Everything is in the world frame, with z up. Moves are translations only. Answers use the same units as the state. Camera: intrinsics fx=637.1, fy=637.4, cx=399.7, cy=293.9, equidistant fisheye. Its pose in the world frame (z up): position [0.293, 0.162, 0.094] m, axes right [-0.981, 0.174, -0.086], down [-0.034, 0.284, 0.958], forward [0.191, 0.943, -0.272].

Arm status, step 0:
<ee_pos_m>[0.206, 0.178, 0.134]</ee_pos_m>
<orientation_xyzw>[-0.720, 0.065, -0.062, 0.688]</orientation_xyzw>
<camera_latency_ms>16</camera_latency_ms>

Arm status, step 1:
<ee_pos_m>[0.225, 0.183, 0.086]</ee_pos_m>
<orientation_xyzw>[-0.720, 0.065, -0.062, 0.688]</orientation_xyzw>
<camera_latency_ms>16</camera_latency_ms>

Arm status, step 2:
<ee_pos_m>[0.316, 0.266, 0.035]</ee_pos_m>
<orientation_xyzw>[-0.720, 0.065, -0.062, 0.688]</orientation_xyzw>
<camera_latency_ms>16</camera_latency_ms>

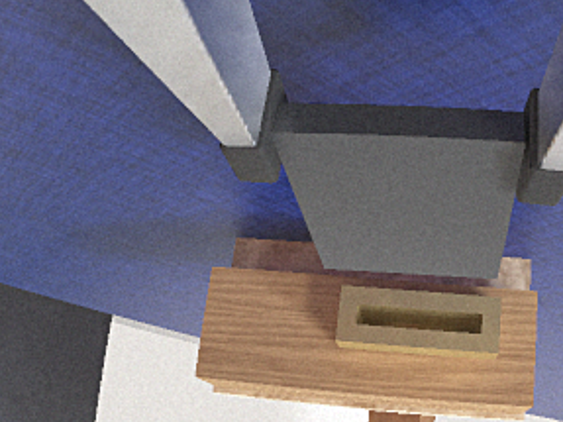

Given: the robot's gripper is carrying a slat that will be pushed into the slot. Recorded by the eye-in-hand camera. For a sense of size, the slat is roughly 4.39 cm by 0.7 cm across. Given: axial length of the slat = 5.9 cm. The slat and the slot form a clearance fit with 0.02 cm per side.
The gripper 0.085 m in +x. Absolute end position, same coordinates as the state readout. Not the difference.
[0.401, 0.266, 0.035]
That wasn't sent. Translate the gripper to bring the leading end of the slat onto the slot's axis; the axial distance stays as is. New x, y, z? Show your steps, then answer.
Now at [0.316, 0.266, 0.035]
Move by [-0.003, 0.000, -0.001]
x: 0.316 - 0.003 = 0.313
y: 0.266 + 0.000 = 0.266
z: 0.035 - 0.001 = 0.034
So: [0.313, 0.266, 0.034]
